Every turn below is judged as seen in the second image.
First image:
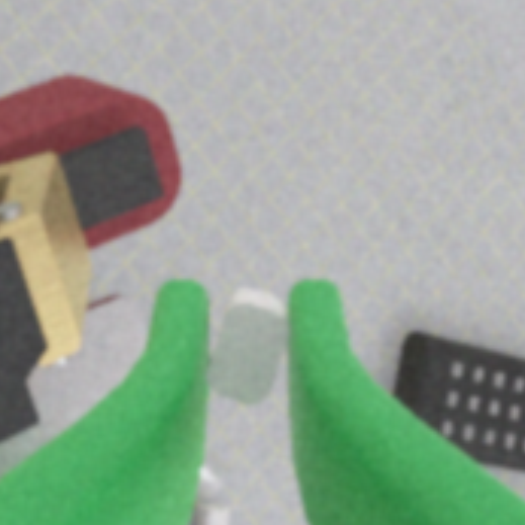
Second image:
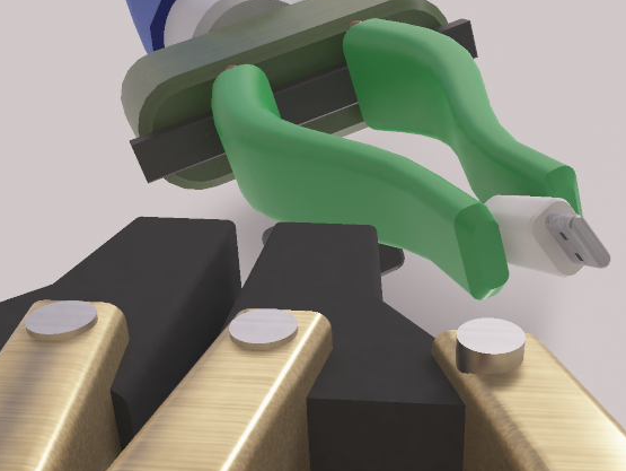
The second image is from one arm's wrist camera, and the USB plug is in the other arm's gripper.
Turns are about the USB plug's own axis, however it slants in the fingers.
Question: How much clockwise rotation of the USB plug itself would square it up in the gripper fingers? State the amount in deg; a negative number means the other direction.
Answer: 18.4

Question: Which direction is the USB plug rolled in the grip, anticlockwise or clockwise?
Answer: Anticlockwise
